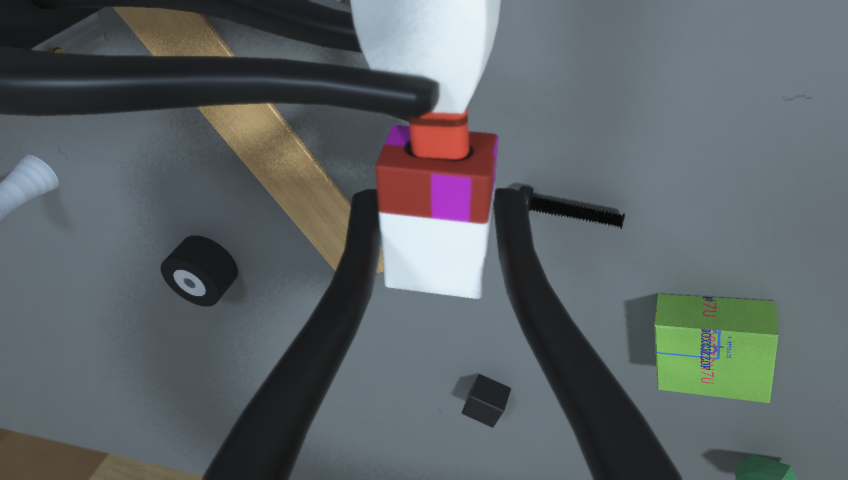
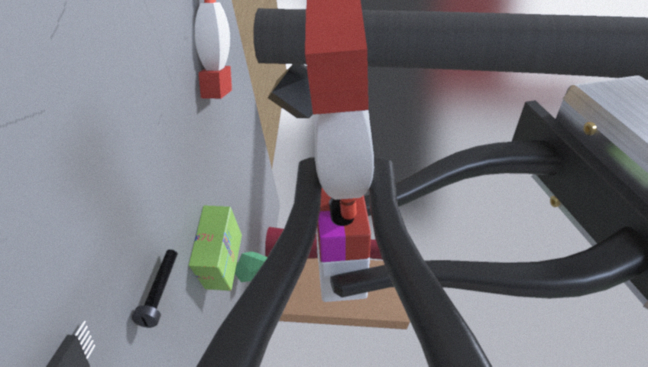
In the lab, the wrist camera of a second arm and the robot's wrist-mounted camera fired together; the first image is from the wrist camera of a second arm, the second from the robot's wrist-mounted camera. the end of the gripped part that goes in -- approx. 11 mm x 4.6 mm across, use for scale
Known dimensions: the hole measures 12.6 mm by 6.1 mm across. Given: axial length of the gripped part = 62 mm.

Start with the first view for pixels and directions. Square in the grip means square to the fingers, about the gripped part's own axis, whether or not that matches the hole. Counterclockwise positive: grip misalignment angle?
+2.9°

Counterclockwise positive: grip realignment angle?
-2.9°

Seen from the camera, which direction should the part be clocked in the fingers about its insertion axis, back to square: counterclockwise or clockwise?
clockwise

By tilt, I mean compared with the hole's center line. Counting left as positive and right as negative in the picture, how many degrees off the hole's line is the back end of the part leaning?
4.3°

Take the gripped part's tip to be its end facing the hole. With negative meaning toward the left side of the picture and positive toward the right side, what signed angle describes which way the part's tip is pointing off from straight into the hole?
+4.3°

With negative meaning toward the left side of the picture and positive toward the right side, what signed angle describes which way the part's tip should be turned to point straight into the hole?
-4.3°

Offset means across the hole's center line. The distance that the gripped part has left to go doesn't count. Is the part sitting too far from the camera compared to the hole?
No

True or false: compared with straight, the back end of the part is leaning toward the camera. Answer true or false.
false

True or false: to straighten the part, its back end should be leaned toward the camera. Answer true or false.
true

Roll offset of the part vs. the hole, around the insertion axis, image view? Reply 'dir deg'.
cw 4.0
